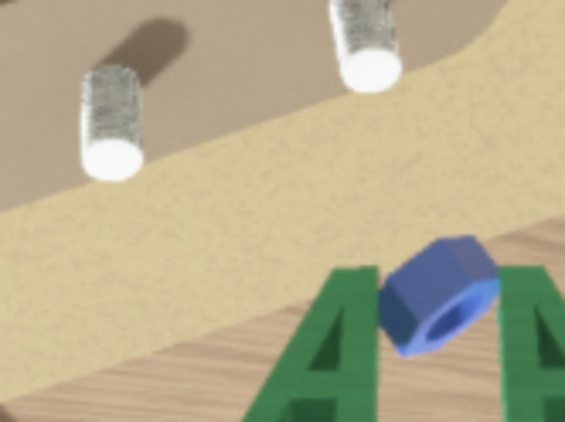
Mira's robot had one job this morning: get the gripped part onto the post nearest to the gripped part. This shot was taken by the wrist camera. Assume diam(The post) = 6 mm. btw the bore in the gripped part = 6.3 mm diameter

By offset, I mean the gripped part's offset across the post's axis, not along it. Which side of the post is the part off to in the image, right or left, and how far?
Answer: Right, 0.8 mm

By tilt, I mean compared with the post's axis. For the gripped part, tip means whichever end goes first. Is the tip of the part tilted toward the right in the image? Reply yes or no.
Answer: no

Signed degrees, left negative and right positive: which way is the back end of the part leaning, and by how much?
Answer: +24°

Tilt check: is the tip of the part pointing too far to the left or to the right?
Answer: left

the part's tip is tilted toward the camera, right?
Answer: yes

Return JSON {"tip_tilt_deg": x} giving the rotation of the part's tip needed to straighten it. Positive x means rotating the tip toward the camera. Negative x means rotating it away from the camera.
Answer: {"tip_tilt_deg": -20}

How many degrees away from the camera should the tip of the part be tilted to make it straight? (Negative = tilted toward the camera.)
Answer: 20°

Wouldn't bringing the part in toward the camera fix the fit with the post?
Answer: Yes
